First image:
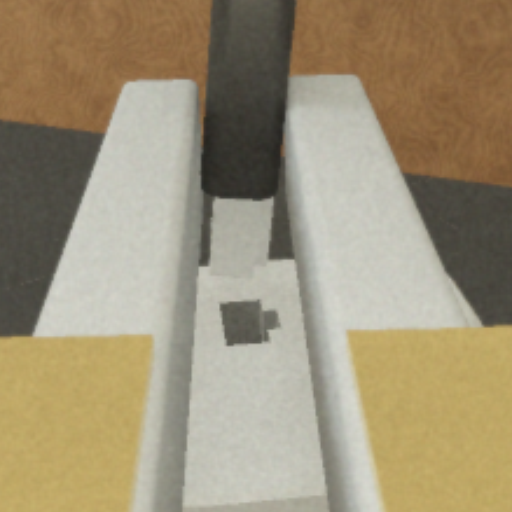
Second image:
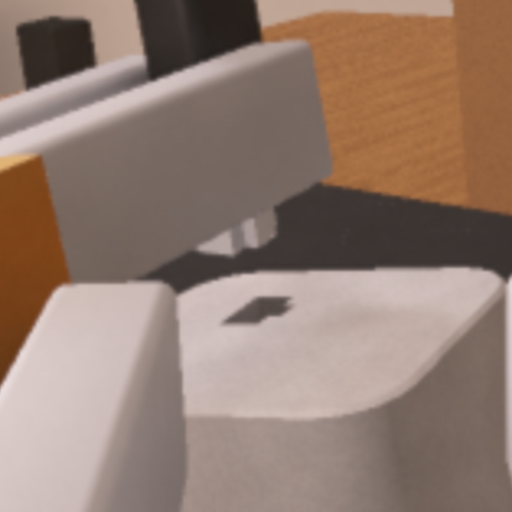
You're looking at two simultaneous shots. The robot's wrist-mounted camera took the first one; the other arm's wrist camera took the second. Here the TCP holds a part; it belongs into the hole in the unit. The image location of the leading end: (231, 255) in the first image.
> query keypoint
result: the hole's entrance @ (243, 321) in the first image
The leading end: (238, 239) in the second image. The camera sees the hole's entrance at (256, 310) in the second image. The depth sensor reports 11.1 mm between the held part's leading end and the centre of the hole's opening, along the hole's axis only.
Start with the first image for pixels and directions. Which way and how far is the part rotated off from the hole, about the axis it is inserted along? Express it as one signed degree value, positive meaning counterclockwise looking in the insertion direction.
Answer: -6°
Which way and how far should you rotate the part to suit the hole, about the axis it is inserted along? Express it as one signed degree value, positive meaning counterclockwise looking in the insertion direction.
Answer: +6°
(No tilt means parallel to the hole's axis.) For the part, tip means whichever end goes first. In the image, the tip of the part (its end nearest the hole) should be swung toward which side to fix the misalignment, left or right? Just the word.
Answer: right
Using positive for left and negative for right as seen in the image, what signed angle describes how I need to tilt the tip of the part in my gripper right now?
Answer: -6°
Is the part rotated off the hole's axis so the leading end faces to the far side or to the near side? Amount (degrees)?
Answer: 5 degrees to the far side
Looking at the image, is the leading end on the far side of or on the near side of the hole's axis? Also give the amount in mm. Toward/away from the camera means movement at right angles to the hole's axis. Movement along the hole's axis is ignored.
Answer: 1.1 mm to the far side
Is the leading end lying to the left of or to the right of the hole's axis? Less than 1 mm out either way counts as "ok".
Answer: left
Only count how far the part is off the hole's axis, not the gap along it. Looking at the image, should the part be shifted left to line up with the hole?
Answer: No
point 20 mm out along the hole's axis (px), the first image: (239, 207)
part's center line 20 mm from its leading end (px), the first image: (240, 142)
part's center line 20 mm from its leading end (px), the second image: (216, 114)
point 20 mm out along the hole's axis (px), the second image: (231, 184)
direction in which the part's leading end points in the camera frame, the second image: [0.15, 0.92, 0.36]
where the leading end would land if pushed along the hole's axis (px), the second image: (251, 308)
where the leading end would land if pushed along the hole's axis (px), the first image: (233, 318)
